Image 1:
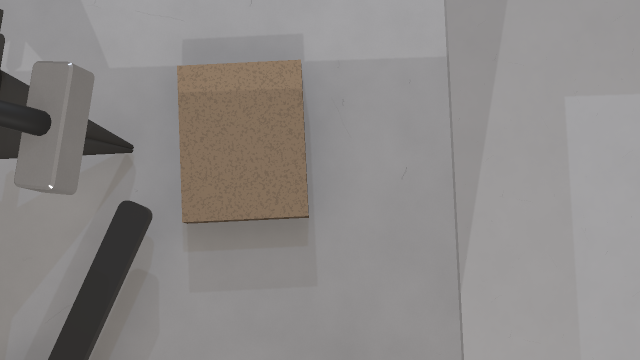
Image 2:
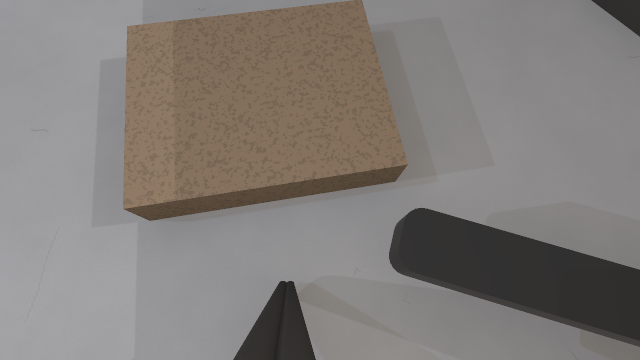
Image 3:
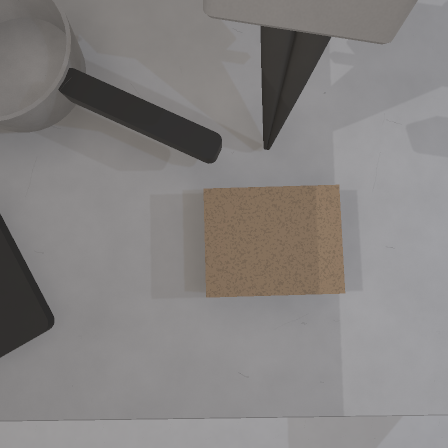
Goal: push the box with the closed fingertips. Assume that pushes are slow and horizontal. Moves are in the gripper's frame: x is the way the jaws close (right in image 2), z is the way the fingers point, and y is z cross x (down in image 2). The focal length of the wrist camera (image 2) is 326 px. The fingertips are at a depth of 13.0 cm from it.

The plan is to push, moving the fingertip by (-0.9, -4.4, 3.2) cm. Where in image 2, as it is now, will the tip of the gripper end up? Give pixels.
(271, 161)

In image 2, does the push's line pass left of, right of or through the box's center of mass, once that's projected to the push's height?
Through it

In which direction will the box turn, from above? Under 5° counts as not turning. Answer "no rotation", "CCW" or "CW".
no rotation
